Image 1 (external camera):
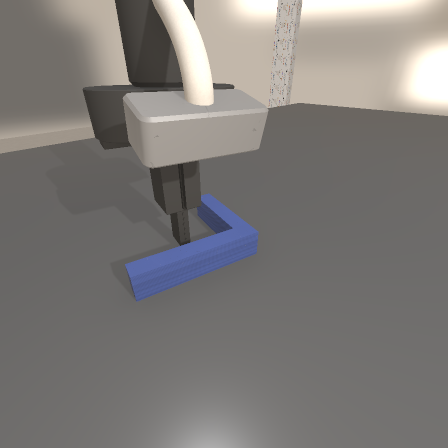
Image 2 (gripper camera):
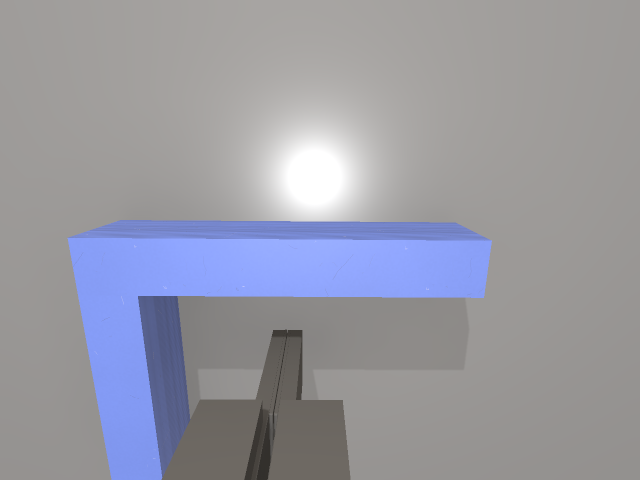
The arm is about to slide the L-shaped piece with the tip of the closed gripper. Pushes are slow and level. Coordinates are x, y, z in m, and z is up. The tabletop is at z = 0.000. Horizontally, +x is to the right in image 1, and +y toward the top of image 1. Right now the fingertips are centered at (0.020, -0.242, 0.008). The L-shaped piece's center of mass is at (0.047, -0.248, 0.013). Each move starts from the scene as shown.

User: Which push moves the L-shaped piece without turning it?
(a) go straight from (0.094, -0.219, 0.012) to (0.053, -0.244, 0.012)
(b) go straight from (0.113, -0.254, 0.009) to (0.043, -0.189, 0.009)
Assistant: (a)

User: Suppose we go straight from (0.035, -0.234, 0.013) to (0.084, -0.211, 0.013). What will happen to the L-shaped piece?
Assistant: It slides, and turns clockwise by about 10° (seen from above).

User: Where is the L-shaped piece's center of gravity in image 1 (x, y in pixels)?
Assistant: (208, 239)

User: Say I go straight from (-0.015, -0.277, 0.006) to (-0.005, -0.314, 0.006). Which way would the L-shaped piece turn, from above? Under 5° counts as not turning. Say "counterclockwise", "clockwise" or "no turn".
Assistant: counterclockwise

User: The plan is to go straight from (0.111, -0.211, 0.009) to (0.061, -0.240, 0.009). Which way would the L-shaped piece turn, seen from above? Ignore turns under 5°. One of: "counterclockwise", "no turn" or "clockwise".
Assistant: no turn

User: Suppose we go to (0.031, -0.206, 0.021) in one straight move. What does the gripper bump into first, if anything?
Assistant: Nothing

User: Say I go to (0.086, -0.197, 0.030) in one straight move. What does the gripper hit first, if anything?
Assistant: The L-shaped piece

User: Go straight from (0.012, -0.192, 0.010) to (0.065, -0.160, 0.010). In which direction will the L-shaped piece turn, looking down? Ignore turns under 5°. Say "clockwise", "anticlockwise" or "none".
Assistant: clockwise

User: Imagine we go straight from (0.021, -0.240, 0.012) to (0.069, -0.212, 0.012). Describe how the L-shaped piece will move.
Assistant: It slides, and turns clockwise by about 5° (seen from above).

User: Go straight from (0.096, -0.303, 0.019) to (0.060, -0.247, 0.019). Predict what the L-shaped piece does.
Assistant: It slides, and turns counterclockwise by about 15° (seen from above).

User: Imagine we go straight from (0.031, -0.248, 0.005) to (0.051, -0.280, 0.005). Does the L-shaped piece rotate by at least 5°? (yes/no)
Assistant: yes

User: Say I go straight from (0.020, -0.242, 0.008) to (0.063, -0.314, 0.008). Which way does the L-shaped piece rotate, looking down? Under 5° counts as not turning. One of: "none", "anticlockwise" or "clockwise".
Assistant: anticlockwise

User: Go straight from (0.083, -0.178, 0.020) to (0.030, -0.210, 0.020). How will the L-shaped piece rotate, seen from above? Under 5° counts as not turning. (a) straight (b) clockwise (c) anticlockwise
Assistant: c
